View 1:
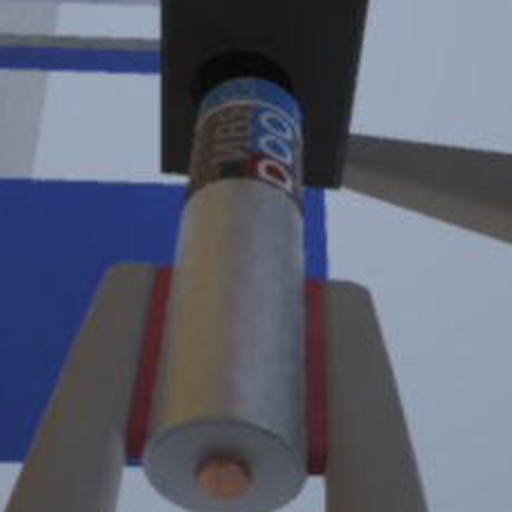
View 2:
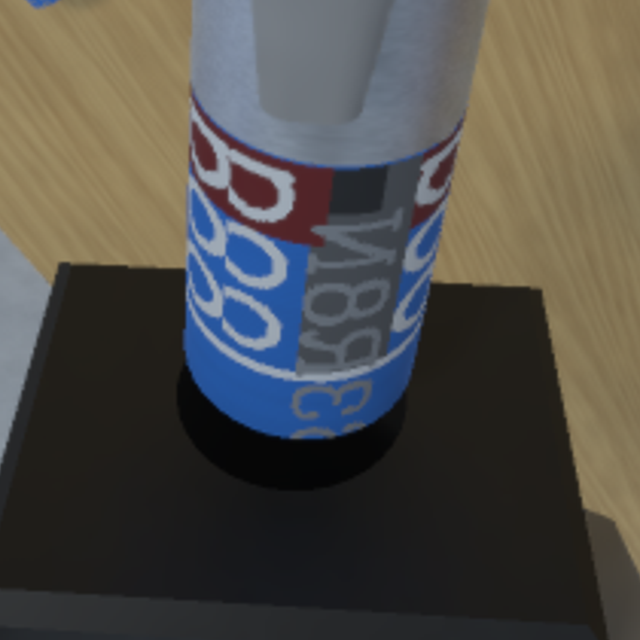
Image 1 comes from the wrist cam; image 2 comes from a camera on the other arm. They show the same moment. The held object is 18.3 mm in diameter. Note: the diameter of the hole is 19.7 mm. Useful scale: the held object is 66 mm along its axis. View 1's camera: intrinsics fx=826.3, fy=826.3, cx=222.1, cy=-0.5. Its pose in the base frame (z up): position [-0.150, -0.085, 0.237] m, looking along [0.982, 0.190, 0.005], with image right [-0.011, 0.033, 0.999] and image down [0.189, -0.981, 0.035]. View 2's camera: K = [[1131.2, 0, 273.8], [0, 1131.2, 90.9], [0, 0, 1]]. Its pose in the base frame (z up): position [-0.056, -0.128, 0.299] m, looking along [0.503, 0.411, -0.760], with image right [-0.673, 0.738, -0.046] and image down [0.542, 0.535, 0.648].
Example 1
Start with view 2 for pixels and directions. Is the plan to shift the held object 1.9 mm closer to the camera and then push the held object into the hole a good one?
Not yet. That move goes the wrong way. Swing the held object's back end 2 degrees left, pivoting on its leading end. Move the held object 1.9 mm farther from the camera. Then guide it straight in.
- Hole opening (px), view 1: [241, 93]
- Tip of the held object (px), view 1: [249, 119]
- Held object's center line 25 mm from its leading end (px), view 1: [242, 217]
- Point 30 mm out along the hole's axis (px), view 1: [227, 208]
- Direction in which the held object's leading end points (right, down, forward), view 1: [0.07, -0.47, 0.88]
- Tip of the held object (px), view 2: [299, 345]
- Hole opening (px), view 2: [291, 390]
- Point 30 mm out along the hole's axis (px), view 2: [304, 110]
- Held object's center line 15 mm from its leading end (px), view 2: [314, 207]
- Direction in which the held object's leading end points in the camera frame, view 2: [-0.06, 0.80, 0.60]
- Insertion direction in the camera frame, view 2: [-0.02, 0.81, 0.59]
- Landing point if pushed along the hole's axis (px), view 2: [295, 409]
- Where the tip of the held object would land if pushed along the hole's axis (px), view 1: [252, 92]
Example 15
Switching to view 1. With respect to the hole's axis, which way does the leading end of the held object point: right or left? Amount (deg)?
1 degree left
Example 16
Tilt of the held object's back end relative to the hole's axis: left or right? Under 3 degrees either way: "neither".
neither
